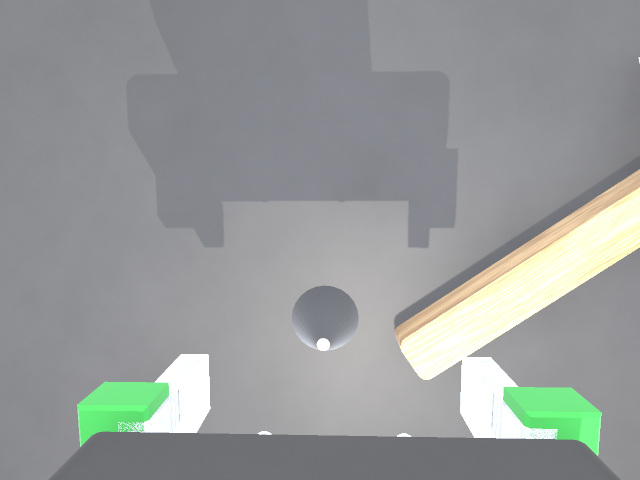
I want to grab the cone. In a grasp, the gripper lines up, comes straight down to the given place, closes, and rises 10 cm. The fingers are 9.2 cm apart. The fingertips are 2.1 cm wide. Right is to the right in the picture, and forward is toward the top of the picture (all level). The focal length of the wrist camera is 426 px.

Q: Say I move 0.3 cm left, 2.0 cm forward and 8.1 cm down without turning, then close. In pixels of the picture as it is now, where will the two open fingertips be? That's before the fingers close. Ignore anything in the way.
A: (245, 282) and (412, 283)

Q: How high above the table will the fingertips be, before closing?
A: 3.0 cm

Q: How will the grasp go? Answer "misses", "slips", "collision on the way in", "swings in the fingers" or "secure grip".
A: misses

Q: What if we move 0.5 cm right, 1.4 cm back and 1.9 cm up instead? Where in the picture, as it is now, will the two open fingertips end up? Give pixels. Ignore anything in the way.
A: (207, 447) and (490, 452)

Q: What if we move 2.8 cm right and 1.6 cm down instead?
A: (289, 365) and (520, 367)

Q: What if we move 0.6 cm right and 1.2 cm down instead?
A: (233, 368) and (467, 371)

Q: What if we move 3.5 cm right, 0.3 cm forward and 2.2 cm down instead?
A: (308, 351) and (531, 354)
